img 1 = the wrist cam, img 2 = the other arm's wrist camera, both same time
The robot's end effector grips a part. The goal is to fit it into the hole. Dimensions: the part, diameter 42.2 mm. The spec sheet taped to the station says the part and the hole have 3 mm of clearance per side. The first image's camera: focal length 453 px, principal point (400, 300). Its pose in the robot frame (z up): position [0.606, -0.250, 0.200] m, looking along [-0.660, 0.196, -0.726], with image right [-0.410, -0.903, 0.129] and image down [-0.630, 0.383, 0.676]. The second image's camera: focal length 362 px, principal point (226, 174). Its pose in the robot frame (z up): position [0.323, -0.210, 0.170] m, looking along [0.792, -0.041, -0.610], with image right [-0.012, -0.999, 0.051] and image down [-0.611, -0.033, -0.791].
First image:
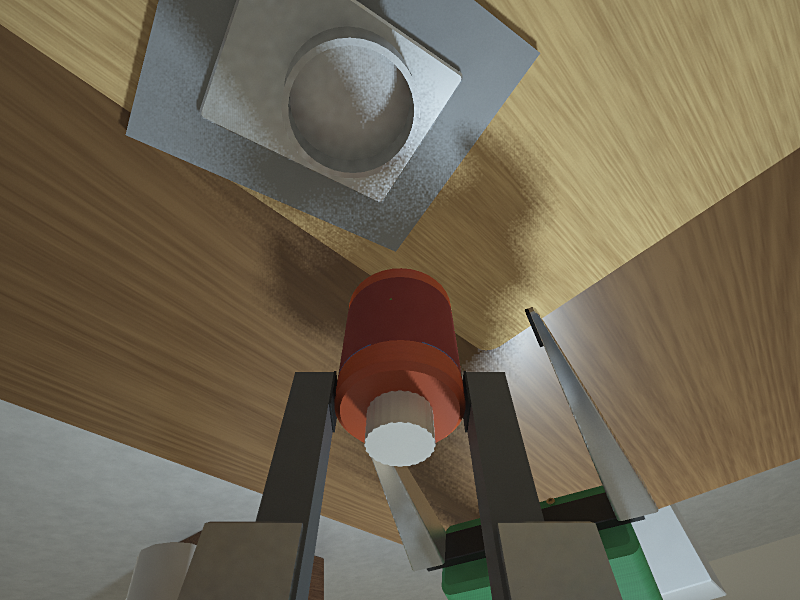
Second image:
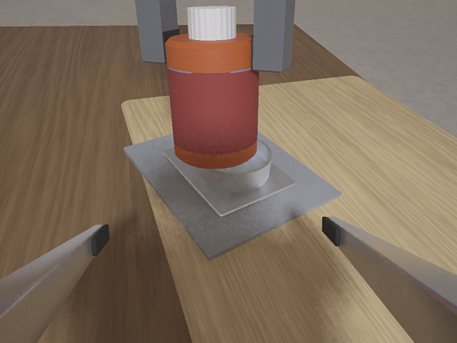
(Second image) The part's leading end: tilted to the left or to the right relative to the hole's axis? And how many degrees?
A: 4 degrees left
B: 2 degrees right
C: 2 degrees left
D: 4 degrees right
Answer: D
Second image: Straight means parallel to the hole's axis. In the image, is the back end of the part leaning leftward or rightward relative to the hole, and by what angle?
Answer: Leftward, 4°
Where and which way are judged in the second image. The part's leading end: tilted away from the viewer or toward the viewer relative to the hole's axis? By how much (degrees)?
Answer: Toward, 10 degrees
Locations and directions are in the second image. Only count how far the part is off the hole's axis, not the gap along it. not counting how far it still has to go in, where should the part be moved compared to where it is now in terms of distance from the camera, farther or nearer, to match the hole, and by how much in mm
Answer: farther, 65.1 mm
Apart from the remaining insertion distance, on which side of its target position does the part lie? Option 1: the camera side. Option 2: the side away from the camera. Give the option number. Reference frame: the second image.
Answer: 1
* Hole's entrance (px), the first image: (352, 115)
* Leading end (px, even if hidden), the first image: (399, 308)
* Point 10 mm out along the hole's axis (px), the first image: (353, 125)
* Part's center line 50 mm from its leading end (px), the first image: (399, 399)
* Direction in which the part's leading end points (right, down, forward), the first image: [0.00, -0.58, 0.81]
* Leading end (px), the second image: (216, 152)
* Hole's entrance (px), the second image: (235, 151)
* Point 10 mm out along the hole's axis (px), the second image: (236, 140)
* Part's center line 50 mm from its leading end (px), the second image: (212, 51)
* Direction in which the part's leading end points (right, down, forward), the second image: [0.01, 0.88, 0.47]
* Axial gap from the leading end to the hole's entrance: 42.5 mm
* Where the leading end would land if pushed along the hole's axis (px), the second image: (213, 212)
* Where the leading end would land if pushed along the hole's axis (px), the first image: (388, 248)
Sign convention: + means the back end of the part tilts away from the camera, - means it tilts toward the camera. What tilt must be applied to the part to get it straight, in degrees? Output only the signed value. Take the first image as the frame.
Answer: +8
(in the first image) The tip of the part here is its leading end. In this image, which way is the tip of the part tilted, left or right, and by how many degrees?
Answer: Right, 6 degrees
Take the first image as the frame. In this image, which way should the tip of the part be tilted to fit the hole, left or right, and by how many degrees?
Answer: Left, 6 degrees
